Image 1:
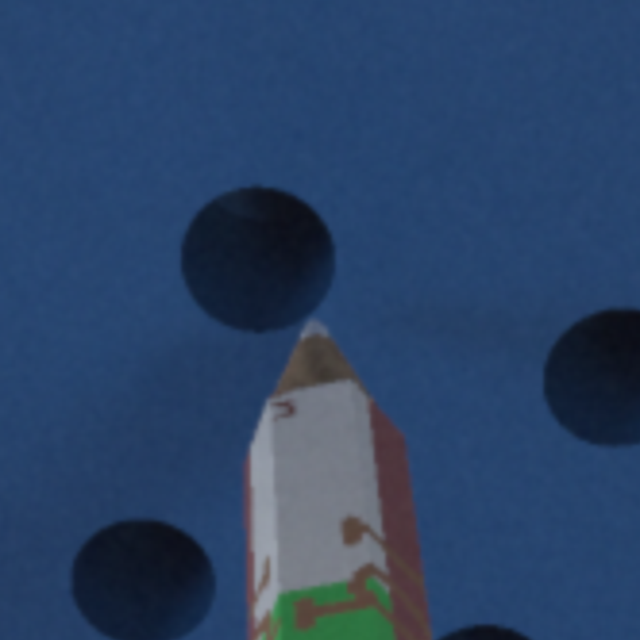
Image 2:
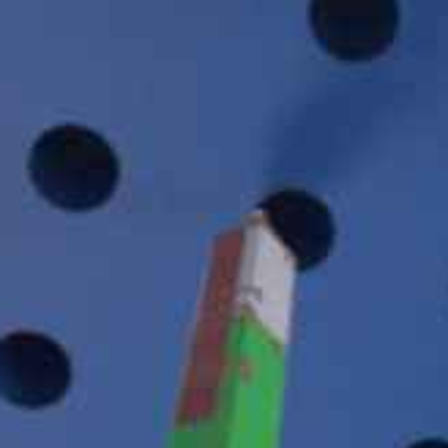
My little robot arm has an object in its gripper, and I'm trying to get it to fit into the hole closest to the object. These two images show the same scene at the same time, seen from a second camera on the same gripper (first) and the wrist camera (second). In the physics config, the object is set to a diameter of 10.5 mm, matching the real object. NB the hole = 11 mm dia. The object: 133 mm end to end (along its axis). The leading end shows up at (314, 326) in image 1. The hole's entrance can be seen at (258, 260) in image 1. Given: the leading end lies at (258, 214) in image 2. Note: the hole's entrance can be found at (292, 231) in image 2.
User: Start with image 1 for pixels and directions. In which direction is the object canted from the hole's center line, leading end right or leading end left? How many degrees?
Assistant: 2 deg left

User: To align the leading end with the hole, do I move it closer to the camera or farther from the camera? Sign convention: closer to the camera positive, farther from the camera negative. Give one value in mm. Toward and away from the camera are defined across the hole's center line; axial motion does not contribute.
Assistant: 3.3

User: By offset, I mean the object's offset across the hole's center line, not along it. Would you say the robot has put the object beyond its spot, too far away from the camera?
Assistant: Yes
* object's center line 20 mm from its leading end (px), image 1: (324, 449)
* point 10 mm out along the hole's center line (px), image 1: (254, 316)
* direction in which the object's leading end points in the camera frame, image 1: [-0.04, -0.55, 0.84]
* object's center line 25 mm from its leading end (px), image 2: (247, 282)
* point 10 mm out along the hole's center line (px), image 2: (292, 257)
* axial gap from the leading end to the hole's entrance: 3.4 mm
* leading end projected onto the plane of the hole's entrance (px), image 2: (258, 205)
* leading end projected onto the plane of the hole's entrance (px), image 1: (314, 307)

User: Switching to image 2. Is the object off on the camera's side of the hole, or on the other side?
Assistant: the camera's side

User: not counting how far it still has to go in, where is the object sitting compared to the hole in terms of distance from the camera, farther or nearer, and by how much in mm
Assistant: nearer, 3.2 mm
